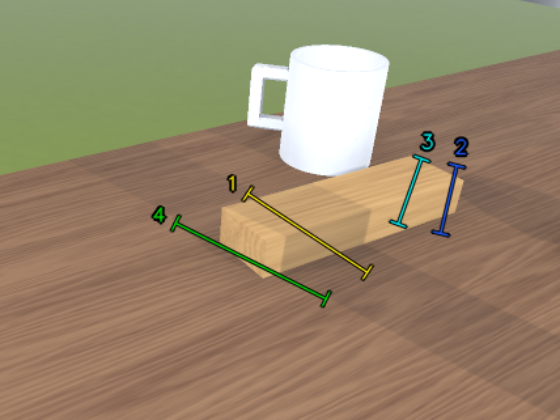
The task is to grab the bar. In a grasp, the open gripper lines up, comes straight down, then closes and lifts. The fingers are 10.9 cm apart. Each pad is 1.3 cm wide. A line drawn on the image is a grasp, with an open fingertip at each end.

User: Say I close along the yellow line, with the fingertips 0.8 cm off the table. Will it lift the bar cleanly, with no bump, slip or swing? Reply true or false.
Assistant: true
